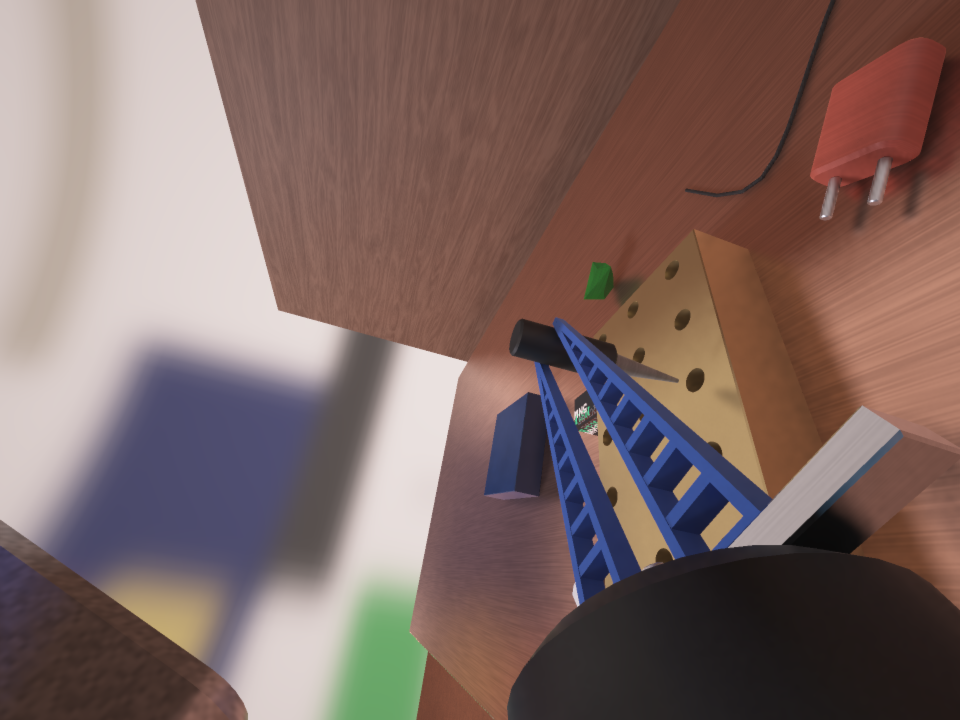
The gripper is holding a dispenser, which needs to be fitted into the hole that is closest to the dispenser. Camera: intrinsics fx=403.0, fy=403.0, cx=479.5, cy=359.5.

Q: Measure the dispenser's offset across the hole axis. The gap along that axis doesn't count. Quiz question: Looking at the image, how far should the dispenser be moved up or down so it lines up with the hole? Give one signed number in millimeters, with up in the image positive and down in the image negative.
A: +2.7 mm
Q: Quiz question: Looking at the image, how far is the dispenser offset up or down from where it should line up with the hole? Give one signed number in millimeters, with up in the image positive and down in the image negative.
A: -2.7 mm
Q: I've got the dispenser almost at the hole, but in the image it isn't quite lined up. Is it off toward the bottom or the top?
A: bottom
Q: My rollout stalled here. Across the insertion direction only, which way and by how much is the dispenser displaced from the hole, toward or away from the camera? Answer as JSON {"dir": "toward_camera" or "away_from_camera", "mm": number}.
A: {"dir": "toward_camera", "mm": 3.2}
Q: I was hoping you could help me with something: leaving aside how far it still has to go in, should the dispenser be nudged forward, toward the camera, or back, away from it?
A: back
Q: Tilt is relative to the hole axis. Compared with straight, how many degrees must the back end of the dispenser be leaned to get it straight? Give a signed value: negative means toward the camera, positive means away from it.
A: -1.8°
